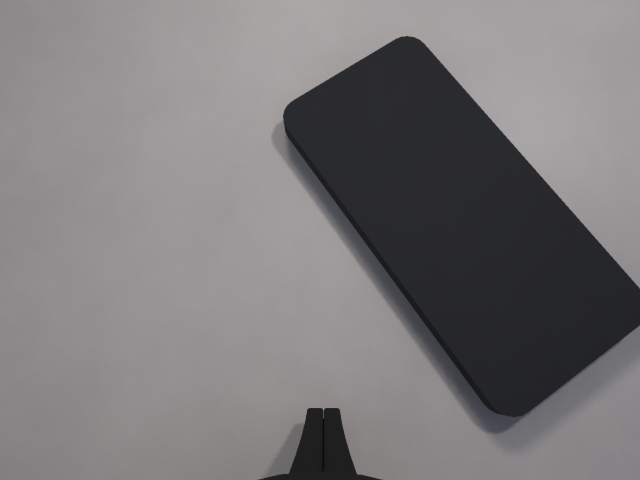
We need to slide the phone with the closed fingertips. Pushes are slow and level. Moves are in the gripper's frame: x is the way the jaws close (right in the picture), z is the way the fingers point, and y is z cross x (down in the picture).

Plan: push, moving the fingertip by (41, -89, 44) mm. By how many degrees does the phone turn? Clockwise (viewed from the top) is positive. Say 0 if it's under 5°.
26

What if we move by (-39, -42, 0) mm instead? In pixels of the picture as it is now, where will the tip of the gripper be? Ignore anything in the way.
(210, 315)
